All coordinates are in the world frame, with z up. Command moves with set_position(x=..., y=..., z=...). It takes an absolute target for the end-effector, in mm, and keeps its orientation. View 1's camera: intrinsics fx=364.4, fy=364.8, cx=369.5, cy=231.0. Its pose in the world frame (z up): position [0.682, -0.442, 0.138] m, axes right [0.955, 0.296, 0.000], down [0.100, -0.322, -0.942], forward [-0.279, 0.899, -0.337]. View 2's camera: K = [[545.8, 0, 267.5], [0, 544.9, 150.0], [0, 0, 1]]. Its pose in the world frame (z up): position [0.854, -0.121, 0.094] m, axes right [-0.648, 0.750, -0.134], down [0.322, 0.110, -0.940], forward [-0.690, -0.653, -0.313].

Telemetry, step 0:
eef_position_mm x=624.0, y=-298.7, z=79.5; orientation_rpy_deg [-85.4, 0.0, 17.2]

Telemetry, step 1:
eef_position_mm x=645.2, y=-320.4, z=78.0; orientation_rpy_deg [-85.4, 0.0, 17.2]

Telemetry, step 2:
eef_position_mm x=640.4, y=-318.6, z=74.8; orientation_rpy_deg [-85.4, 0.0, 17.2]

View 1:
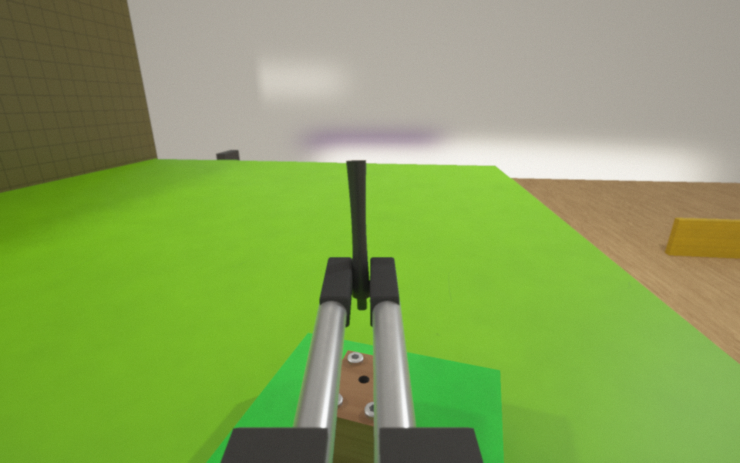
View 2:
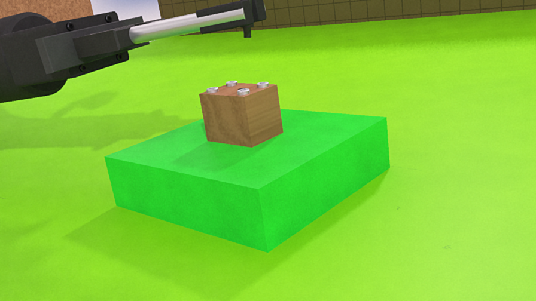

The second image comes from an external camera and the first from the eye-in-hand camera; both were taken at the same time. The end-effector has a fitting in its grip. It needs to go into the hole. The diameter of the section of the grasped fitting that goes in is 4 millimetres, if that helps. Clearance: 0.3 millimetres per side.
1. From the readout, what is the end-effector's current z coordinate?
74.8

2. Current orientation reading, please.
[-85.4, 0.0, 17.2]

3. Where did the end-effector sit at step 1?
x=645.2, y=-320.4, z=78.0
